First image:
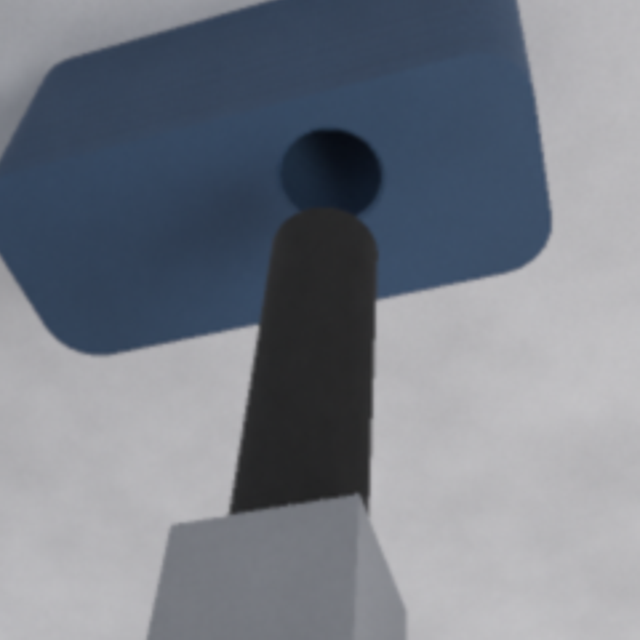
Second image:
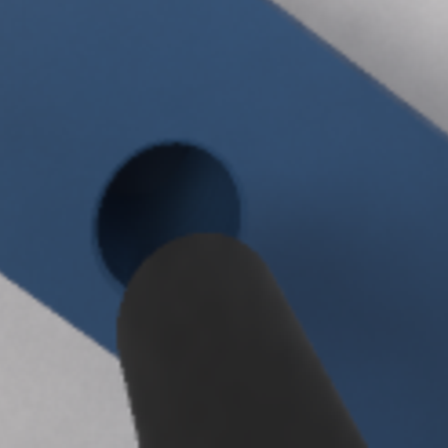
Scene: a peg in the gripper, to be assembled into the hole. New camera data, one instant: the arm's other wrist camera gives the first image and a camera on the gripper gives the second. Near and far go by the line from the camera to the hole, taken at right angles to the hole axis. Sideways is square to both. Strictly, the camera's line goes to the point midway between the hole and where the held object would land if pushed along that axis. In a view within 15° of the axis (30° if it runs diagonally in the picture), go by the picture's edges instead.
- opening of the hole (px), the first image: (330, 179)
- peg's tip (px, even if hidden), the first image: (325, 247)
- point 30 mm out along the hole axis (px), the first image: (320, 284)
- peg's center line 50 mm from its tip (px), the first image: (302, 486)
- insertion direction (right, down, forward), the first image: [0.04, -0.75, 0.66]
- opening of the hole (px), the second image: (170, 223)
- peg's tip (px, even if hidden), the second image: (196, 313)
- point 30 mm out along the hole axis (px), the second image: (222, 353)
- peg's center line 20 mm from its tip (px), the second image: (240, 429)
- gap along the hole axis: 21.6 mm
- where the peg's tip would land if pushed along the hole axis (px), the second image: (163, 226)
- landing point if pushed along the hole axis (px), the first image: (332, 174)
